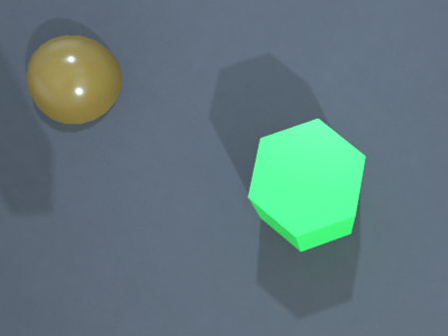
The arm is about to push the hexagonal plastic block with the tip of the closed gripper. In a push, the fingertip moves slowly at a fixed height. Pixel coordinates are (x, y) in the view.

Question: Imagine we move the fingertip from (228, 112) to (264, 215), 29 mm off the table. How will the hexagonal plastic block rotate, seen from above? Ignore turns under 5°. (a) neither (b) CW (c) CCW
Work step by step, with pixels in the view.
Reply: In the view, it goes mostly down.
The center of mass is at (309, 189). Projected to the push's height, it's at (308, 185).
The push's line passes left of the center of mass.
Pushing down, left of the center of mass, turns it counterclockwise.
Answer: c
